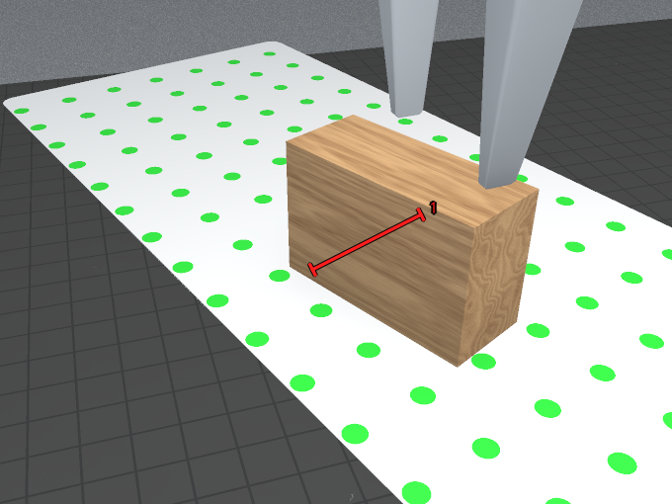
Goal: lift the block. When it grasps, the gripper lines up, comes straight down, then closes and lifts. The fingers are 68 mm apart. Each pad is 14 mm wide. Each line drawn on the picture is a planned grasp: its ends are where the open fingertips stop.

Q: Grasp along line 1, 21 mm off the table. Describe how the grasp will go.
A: It's held firmly, and lifts cleanly.
